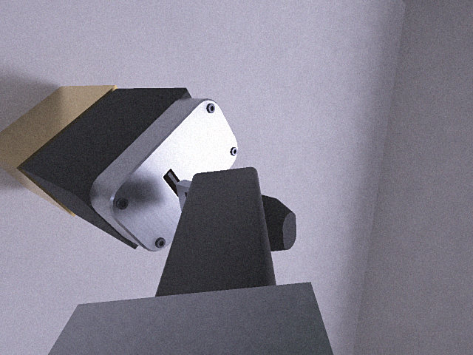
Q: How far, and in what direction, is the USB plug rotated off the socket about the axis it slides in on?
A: 25 degrees clockwise
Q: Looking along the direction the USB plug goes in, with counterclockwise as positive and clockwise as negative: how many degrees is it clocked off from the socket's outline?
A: -25°
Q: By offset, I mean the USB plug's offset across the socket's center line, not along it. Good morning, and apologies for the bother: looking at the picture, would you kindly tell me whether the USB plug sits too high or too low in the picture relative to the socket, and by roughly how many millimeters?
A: Too low, by 3.5 mm
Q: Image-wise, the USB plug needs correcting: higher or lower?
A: Higher
